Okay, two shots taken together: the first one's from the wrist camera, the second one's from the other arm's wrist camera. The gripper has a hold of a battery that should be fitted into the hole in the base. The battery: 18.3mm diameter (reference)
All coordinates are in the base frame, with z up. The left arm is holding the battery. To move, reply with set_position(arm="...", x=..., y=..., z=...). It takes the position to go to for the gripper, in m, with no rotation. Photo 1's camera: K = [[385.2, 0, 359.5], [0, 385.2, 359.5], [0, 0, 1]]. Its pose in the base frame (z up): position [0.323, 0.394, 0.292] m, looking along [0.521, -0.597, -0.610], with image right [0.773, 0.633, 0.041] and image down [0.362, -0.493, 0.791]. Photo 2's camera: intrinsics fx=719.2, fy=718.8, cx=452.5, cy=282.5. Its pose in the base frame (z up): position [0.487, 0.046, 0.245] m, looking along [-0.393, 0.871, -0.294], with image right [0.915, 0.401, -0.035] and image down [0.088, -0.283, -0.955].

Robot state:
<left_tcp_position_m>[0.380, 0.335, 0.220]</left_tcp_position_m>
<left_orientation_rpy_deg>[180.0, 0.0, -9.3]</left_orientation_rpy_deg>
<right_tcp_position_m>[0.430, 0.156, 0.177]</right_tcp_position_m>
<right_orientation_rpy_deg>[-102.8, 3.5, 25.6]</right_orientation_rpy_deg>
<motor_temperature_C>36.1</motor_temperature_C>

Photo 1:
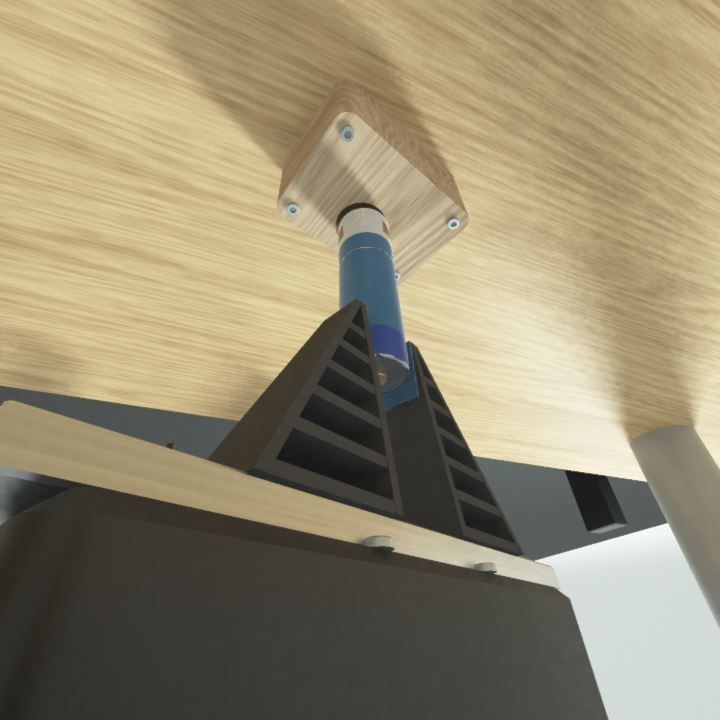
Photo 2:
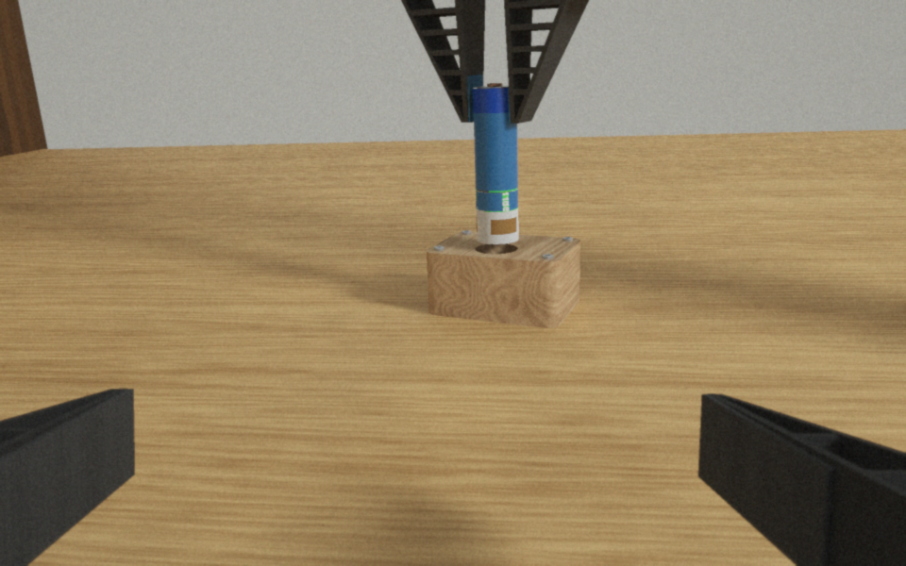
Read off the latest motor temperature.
36.1 C
